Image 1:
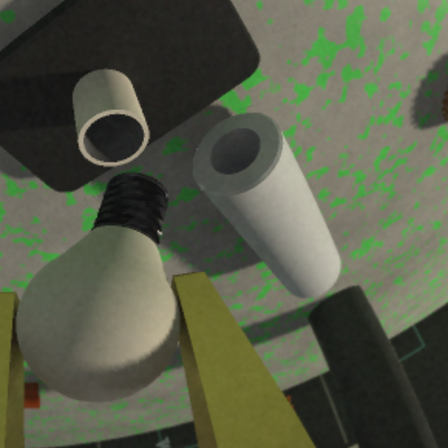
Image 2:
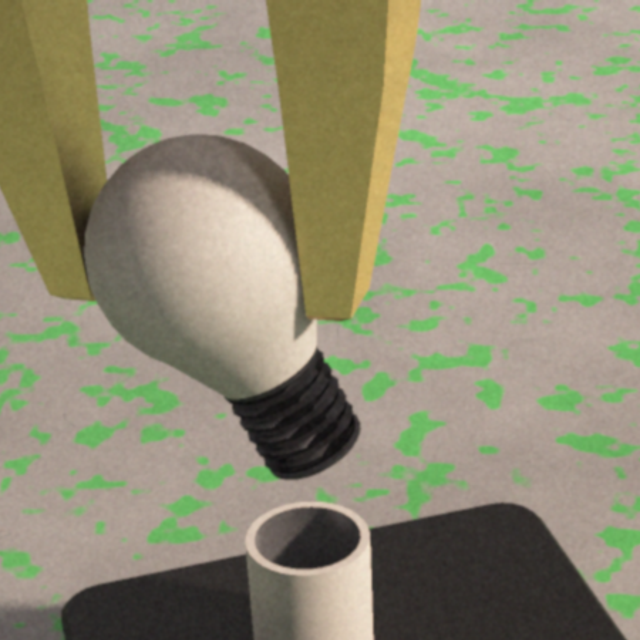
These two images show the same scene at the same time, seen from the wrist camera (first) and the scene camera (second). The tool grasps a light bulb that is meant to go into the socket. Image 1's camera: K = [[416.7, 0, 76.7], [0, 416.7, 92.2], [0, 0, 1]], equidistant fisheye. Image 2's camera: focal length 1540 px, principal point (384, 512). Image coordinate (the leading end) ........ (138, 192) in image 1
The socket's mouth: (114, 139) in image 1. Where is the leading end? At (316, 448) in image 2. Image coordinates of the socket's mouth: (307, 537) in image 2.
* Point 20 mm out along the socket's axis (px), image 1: (128, 198)
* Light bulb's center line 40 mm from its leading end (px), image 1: (82, 371)
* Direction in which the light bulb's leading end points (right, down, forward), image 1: [0.31, -0.60, 0.74]
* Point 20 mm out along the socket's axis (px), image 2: (300, 414)
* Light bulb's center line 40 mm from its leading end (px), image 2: (165, 189)
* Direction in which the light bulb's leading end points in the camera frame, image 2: [0.42, 0.74, 0.52]
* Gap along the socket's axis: 16 mm
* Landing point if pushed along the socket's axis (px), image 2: (321, 549)
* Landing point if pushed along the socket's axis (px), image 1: (125, 144)

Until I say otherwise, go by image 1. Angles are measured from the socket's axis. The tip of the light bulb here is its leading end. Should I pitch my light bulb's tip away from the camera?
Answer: Yes.

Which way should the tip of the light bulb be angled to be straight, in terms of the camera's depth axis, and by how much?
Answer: Away from the camera, 2°

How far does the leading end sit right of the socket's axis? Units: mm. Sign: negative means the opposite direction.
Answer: 2

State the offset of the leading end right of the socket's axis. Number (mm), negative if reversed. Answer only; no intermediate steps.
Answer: 2

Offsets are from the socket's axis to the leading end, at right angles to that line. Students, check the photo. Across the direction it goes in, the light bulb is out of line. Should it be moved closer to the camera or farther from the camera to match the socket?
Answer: Closer

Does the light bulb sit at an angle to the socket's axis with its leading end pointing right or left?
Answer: Right
